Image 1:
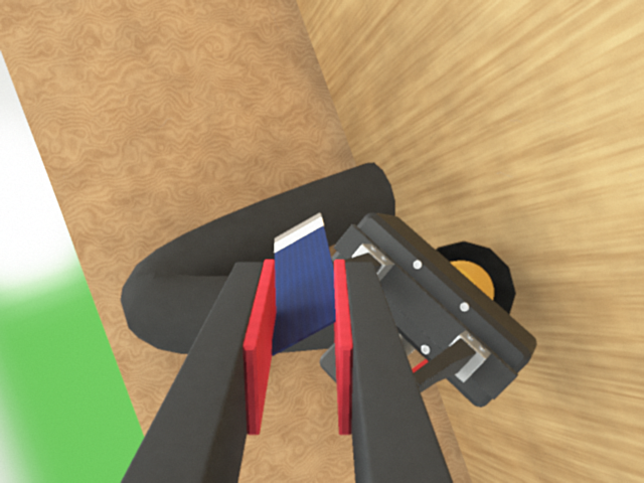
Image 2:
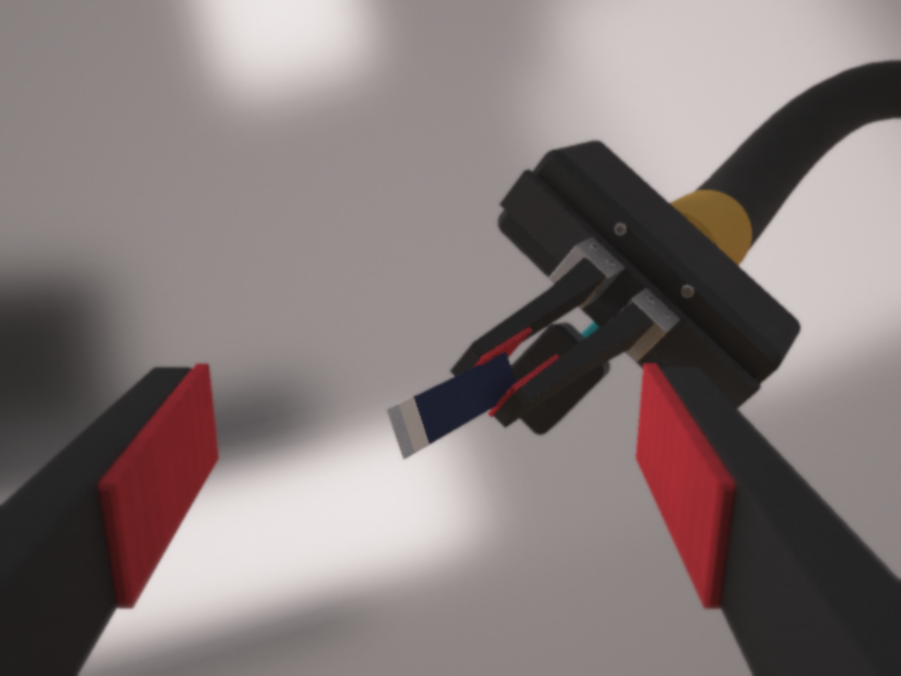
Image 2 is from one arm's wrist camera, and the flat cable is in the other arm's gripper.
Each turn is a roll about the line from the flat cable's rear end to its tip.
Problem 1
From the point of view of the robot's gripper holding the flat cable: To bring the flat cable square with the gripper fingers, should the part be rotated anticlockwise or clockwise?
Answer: Clockwise
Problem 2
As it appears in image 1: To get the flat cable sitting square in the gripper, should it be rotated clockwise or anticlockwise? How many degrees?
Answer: 30 degrees clockwise
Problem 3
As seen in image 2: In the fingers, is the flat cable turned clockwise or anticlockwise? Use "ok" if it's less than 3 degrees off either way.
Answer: Clockwise
